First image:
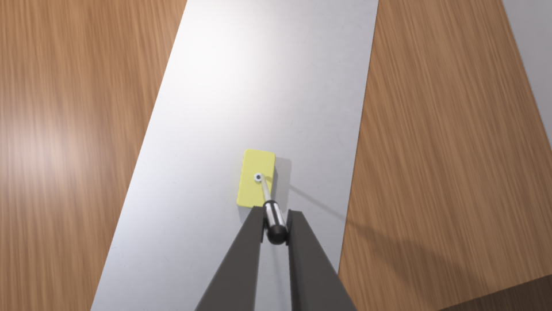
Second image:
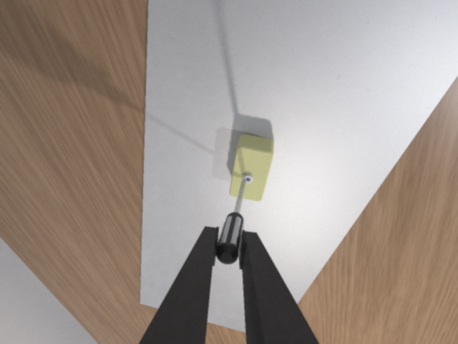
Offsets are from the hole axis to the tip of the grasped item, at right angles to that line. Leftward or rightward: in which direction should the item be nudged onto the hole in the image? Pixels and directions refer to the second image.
Rightward
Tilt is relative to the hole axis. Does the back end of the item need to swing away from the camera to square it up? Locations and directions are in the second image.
Yes
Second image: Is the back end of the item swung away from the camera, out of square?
No
